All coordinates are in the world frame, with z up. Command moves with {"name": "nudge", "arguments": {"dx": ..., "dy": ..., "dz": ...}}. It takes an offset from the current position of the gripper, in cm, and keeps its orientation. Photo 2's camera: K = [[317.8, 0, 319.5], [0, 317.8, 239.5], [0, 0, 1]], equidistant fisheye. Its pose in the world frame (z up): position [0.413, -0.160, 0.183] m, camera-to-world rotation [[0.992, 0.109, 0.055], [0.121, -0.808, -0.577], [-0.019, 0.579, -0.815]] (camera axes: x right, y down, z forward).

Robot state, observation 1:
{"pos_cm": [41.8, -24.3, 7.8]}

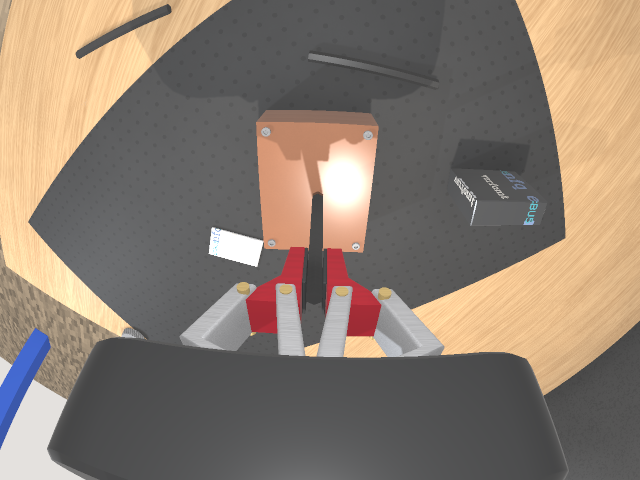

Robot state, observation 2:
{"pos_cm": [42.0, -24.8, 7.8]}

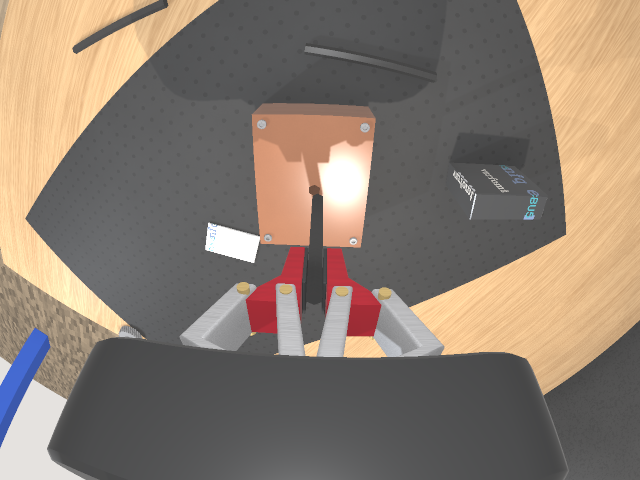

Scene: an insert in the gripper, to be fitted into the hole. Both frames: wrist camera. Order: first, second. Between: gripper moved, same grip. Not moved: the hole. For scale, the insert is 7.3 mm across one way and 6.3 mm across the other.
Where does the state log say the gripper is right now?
[42.0, -24.8, 7.8]
